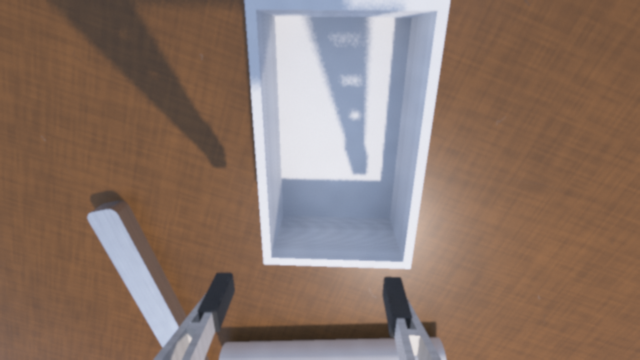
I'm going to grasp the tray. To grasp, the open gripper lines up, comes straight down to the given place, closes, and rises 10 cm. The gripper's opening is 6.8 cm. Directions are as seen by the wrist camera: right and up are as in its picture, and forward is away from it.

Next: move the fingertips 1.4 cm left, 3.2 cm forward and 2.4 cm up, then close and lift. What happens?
It's held firmly, and lifts cleanly.

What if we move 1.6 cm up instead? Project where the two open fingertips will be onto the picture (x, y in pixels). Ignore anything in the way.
[234, 248] and [382, 251]

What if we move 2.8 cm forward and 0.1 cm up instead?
[247, 263] and [372, 266]

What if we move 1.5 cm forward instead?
[241, 273] and [377, 276]

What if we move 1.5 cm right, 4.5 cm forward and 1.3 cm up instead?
[278, 237] and [393, 239]

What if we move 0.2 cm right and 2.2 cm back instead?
[223, 299] and [397, 304]

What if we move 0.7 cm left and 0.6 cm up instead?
[220, 269] and [368, 273]

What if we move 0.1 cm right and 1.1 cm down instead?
[237, 305] and [385, 309]

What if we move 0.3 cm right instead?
[240, 282] and [388, 286]
